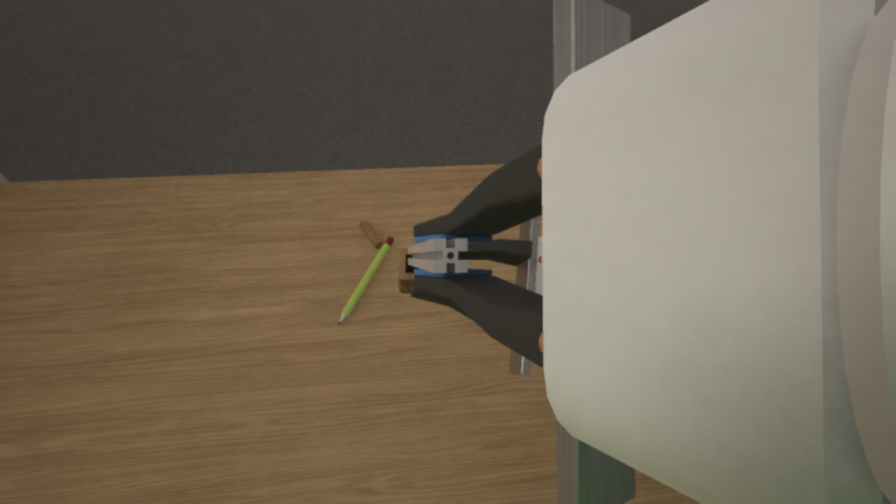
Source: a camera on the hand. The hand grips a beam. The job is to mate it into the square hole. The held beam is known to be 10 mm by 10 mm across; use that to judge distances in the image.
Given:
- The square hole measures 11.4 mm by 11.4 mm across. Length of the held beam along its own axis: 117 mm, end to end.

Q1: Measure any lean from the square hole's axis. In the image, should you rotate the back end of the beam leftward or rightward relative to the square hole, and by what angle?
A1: Leftward, 5°
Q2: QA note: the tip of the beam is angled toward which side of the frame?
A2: Left
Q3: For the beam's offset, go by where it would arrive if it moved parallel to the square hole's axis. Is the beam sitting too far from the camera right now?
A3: Yes
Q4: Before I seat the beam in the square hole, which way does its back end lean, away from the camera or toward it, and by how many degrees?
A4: Toward the camera, by 16 degrees.
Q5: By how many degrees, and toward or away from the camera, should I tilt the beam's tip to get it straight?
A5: 16 degrees, toward the camera.
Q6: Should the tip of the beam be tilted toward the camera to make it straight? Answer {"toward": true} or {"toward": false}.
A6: {"toward": true}
